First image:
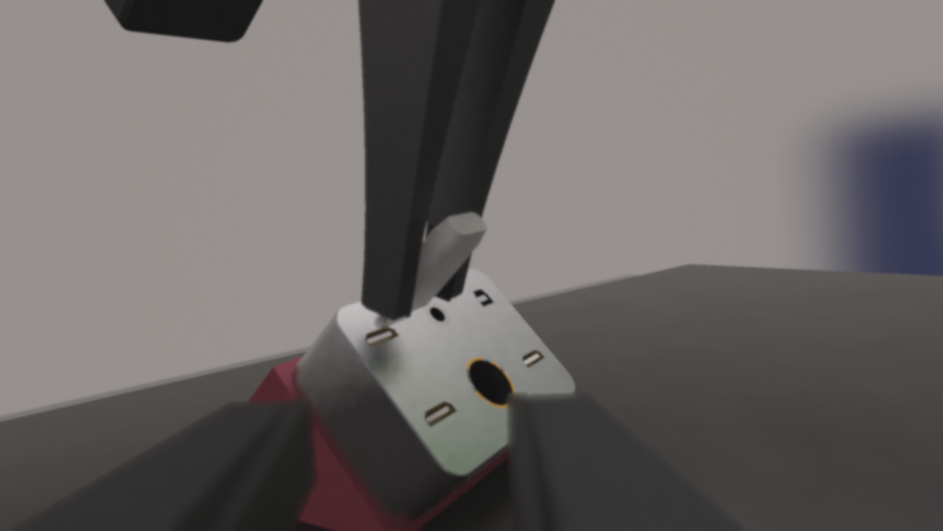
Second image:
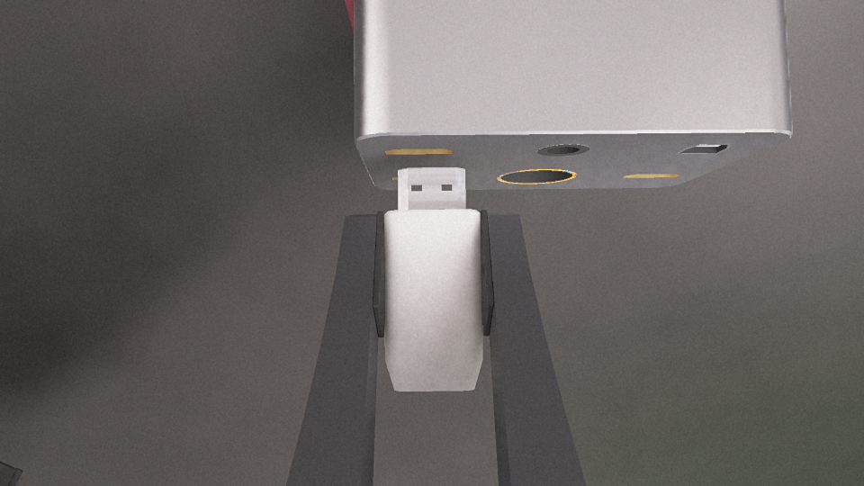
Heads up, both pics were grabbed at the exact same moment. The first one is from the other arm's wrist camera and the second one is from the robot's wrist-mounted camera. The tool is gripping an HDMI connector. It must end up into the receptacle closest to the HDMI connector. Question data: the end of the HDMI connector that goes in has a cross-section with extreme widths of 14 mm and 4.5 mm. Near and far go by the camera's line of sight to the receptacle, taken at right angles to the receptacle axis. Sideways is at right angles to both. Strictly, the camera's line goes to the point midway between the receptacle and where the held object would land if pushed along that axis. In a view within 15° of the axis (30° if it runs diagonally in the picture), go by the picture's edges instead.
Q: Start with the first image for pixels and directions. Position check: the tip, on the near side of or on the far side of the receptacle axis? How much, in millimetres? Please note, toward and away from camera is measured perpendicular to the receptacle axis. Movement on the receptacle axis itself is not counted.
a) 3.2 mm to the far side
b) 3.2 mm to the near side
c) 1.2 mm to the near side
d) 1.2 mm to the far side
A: a
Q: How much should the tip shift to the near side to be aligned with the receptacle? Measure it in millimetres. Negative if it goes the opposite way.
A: 3.2
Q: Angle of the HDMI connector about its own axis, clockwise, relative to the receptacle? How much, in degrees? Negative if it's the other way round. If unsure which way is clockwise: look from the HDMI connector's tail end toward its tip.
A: -1
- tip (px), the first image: (388, 319)
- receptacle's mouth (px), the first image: (381, 335)
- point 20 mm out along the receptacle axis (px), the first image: (413, 296)
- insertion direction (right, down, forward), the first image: [-0.57, 0.65, 0.50]
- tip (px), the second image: (431, 169)
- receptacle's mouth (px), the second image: (419, 151)
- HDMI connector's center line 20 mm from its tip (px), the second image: (432, 265)
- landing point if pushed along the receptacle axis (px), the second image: (431, 148)
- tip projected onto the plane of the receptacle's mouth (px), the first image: (381, 327)
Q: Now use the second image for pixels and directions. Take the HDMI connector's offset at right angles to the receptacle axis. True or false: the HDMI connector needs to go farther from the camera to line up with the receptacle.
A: True
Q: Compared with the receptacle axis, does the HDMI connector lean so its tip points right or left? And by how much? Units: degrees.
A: 0°
